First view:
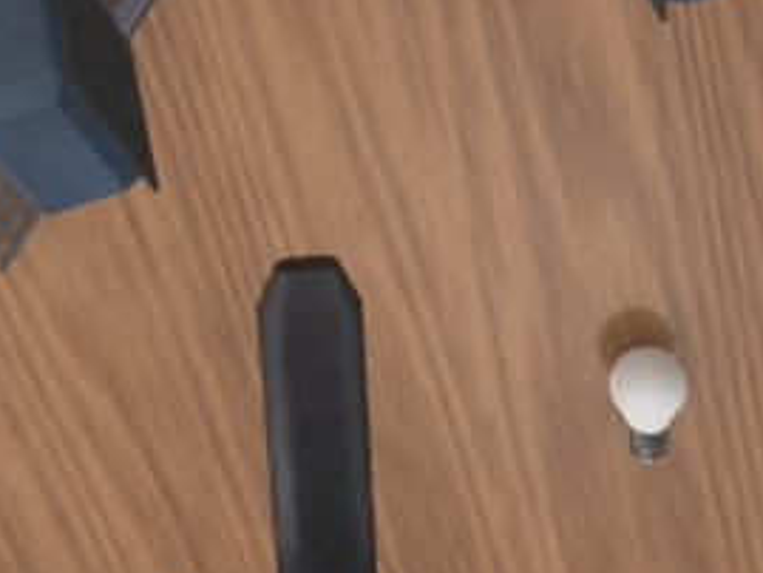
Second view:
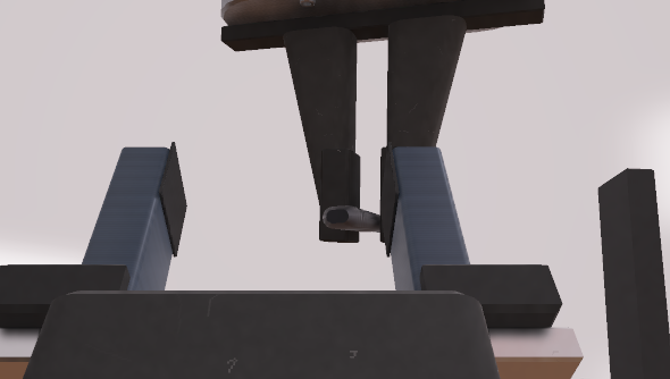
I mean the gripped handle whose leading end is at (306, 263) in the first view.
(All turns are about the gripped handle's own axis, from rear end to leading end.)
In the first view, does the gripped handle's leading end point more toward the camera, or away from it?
toward
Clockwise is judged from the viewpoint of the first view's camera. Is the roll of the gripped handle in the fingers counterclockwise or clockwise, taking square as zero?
counterclockwise
